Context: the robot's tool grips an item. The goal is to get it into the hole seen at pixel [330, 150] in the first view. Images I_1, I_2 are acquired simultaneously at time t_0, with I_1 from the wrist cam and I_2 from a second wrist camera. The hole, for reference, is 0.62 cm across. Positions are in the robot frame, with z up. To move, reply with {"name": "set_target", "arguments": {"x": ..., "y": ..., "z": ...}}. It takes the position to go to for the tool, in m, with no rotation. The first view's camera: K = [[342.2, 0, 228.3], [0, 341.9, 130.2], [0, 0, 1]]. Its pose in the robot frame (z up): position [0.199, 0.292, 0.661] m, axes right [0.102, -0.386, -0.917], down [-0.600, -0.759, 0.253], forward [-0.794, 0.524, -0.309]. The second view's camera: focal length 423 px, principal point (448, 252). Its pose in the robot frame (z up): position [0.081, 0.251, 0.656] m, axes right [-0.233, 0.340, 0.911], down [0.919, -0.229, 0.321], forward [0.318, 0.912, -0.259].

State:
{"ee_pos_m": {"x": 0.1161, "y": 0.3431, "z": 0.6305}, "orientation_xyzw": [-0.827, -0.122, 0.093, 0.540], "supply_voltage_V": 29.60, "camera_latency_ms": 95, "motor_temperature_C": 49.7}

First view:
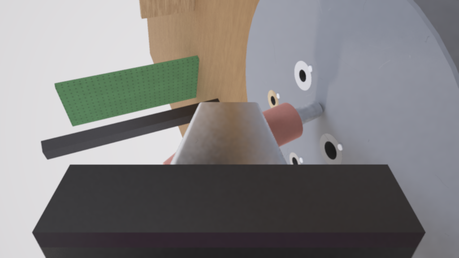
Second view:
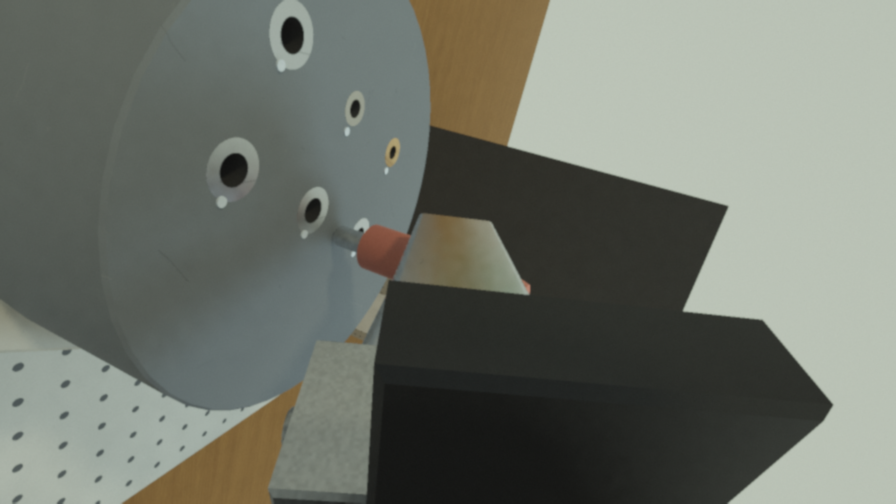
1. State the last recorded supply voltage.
29.60 V

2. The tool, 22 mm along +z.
{"name": "set_target", "arguments": {"x": 0.1161, "y": 0.3431, "z": 0.6525}}

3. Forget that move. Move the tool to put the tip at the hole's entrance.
{"name": "set_target", "arguments": {"x": 0.1078, "y": 0.3315, "z": 0.6301}}
